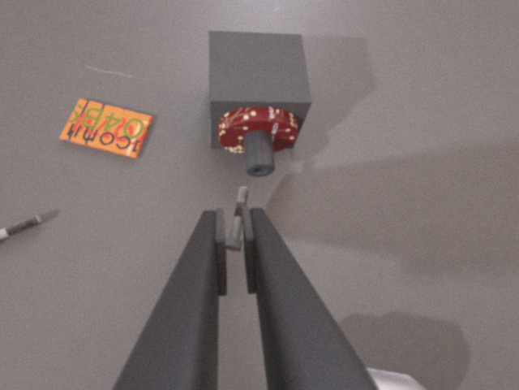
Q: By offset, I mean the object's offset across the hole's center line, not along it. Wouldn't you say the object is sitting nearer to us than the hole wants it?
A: Yes
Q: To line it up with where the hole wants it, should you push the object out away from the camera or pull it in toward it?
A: Push out
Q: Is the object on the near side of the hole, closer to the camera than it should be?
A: Yes
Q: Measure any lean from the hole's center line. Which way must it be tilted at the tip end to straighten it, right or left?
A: left
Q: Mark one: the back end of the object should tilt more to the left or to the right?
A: right
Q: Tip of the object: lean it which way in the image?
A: Left
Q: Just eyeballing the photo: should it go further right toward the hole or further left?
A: It should go further right.
